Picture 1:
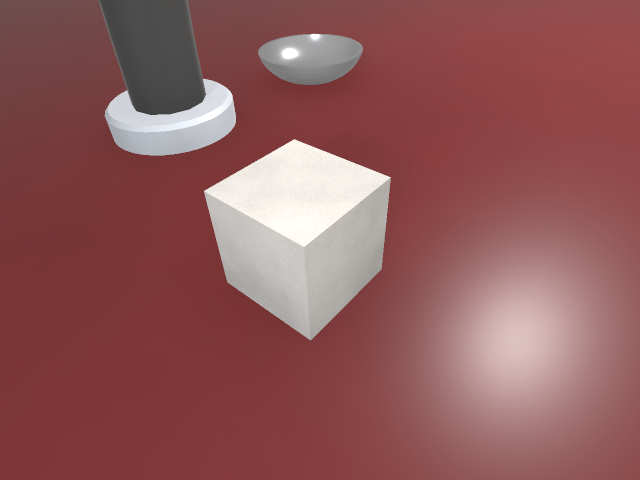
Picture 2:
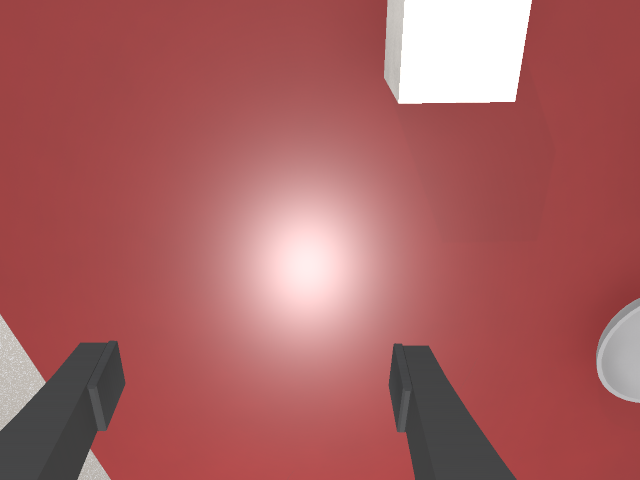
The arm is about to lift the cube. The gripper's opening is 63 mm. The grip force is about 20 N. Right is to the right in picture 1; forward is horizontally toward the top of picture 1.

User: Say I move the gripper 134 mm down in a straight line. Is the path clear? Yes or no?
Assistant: Yes
